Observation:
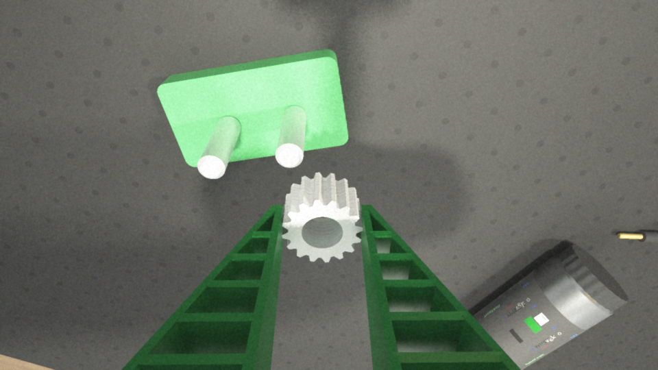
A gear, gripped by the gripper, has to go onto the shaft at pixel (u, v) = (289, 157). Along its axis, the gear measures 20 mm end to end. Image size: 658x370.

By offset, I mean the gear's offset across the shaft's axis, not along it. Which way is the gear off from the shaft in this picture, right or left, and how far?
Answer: Right, 17 mm

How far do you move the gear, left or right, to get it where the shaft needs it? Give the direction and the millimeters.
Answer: 17 mm left

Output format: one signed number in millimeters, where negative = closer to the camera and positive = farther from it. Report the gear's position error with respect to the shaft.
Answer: 10
